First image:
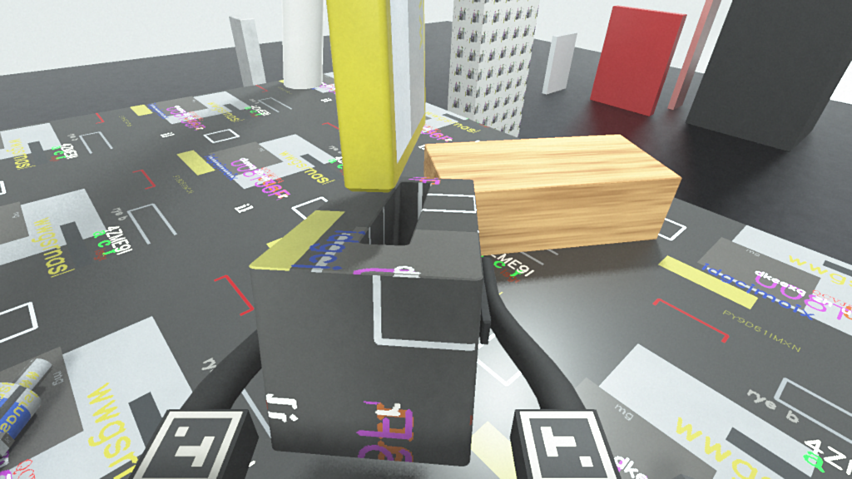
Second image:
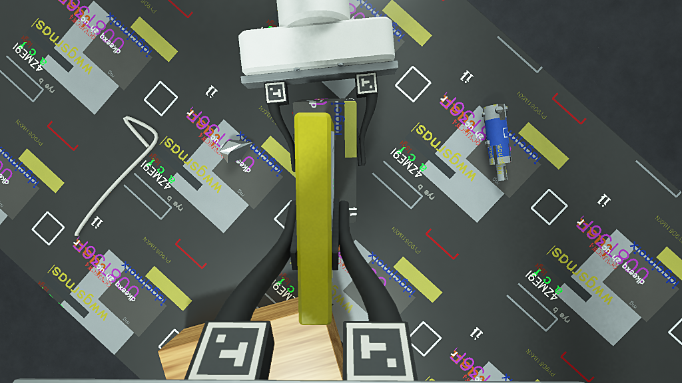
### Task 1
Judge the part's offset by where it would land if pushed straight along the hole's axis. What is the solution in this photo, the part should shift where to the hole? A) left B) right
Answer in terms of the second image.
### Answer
A
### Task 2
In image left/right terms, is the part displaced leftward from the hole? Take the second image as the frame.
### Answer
No
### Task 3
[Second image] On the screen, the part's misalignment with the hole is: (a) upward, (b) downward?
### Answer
(a) upward
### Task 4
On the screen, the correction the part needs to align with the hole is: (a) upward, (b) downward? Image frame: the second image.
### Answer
(b) downward
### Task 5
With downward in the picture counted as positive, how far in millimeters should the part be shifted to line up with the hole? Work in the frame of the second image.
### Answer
+2.4 mm
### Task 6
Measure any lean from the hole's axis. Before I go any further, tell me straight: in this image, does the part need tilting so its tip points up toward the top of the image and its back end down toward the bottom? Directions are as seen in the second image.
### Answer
Yes
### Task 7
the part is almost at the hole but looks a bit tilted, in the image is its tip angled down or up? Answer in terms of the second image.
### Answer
its tip is angled down.
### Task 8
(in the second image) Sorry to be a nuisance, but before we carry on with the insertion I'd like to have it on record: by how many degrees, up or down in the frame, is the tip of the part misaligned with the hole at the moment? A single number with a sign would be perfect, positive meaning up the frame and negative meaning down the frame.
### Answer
-7°
